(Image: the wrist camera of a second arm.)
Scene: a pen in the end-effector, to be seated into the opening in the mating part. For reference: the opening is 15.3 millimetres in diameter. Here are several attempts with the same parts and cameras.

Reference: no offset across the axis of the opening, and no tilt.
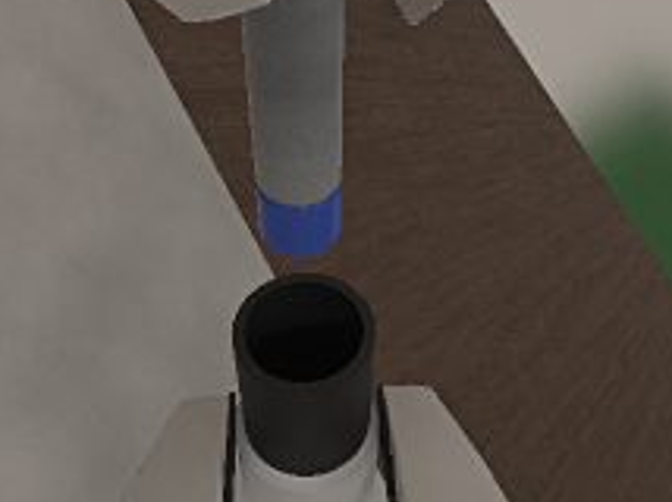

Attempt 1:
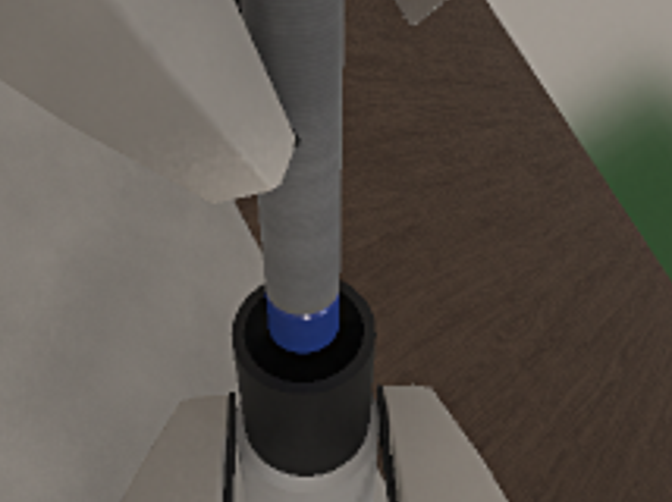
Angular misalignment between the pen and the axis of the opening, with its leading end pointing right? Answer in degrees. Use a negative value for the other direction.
0
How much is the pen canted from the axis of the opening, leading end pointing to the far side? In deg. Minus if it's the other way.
0
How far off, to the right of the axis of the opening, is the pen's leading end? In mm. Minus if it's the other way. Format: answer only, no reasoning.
0
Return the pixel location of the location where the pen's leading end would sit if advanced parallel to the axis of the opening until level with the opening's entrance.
(304, 327)
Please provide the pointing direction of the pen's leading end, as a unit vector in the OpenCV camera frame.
[-0.01, 0.73, 0.68]

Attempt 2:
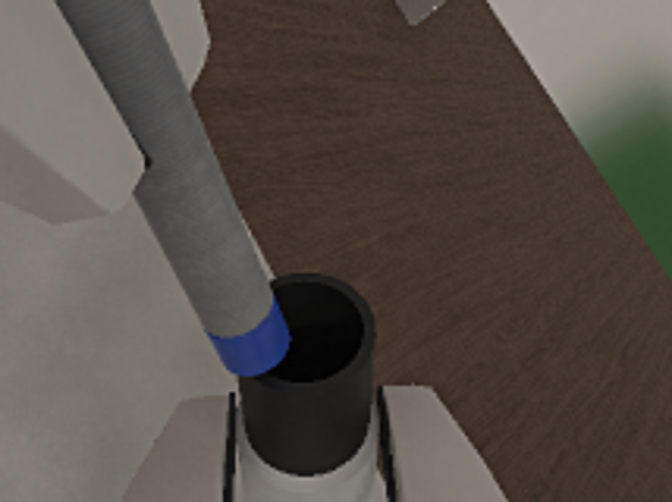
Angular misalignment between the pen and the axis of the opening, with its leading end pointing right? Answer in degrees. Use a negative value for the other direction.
12
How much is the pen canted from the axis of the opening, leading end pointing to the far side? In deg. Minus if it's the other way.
-4
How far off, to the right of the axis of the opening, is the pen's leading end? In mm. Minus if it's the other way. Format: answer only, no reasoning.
-6
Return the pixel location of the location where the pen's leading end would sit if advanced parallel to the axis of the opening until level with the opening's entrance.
(257, 353)
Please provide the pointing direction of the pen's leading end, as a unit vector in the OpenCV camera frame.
[0.21, 0.74, 0.64]

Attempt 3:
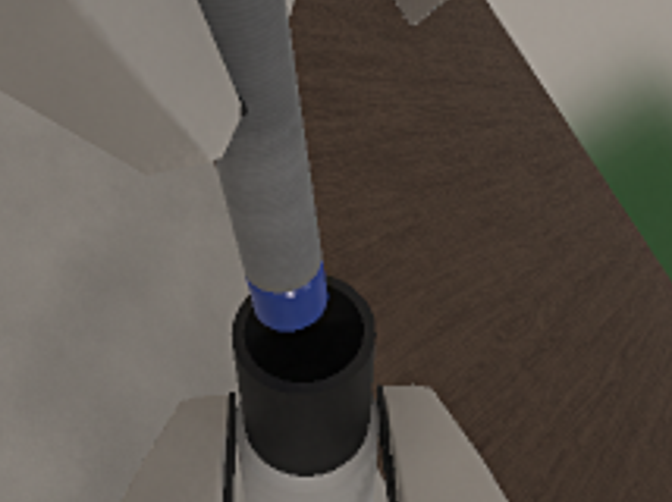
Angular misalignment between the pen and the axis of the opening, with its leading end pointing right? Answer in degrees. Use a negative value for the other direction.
5
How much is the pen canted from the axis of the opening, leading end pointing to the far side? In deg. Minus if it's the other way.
3
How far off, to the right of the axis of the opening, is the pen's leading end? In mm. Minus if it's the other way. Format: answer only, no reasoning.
-1
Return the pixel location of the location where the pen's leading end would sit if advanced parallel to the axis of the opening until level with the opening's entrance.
(293, 336)
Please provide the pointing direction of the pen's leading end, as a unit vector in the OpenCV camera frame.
[0.07, 0.69, 0.72]

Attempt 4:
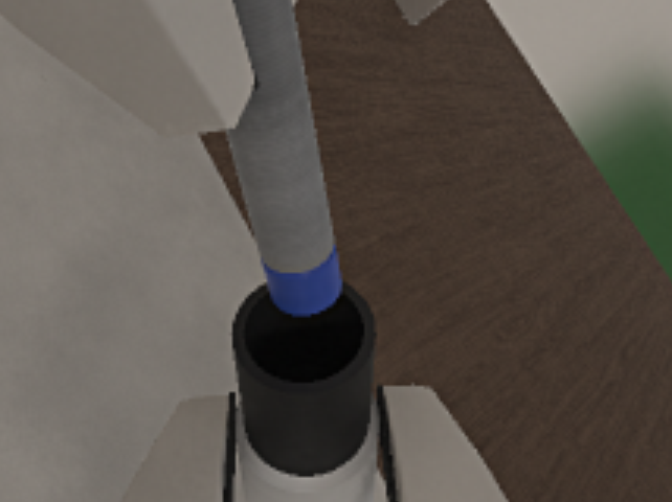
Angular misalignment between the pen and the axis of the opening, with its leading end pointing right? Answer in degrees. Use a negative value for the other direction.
7
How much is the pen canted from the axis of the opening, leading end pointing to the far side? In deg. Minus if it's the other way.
-2
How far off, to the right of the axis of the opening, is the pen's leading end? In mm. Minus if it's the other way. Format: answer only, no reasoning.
1
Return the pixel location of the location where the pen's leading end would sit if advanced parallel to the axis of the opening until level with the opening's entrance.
(307, 317)
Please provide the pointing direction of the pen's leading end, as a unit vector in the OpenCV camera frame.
[0.11, 0.74, 0.66]
